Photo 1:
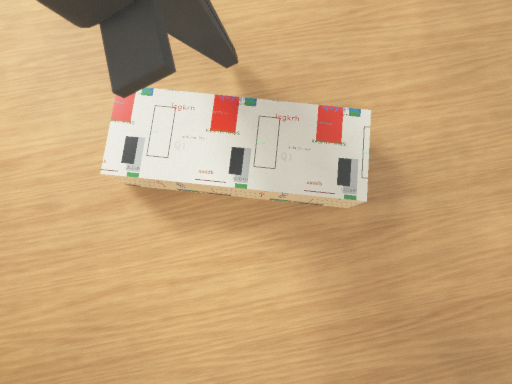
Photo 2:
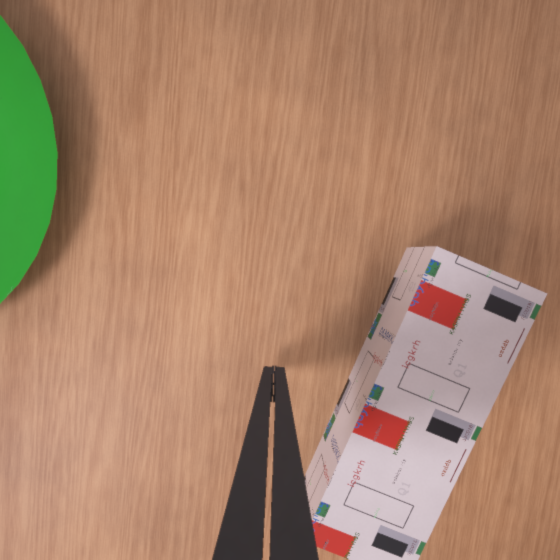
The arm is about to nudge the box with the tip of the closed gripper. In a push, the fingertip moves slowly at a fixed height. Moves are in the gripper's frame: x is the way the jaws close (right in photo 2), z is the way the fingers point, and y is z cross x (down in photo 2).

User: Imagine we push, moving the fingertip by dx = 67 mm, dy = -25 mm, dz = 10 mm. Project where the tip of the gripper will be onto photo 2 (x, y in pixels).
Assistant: (406, 325)

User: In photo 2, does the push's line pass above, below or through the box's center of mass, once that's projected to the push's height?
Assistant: Above it

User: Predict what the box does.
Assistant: It slides, and turns clockwise by about 20° (seen from above).
